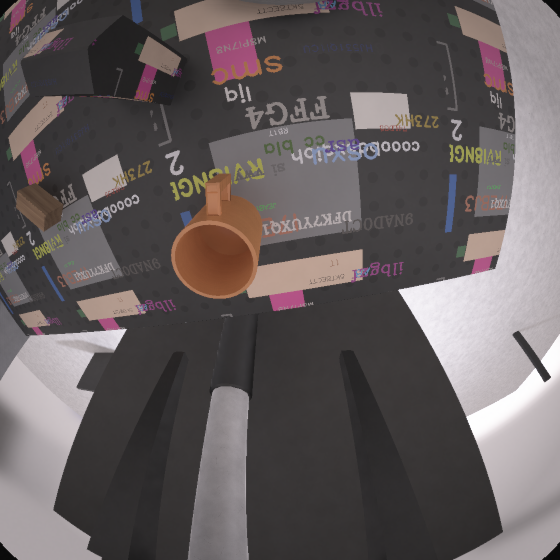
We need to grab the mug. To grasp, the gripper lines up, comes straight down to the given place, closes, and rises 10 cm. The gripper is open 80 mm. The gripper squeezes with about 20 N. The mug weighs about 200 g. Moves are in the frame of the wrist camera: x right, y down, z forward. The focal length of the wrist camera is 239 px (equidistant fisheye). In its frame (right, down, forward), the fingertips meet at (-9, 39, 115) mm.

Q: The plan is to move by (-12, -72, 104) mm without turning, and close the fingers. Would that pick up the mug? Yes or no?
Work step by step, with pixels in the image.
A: Open fingertips: (215, 245) and (299, 243)
Their height above the table: 58 mm
Way in: clear.
The fingers overlap it by 27 mm from their tips.
Width at the pads: 4 mm
Once gripped, the pads press on it about 5° from head-on.
Weight: about 200 g
Center of mass: (223, 234), 36 mm horizontally from the middle of where it's gripped
The pads can hold that.
Answer: Yes

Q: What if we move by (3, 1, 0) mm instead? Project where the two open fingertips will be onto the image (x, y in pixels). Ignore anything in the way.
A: (191, 357) and (345, 355)

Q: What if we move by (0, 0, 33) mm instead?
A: (205, 340) and (328, 339)

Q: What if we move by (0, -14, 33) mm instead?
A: (204, 320) and (328, 318)

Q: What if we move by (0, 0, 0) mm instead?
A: (186, 355) and (340, 354)
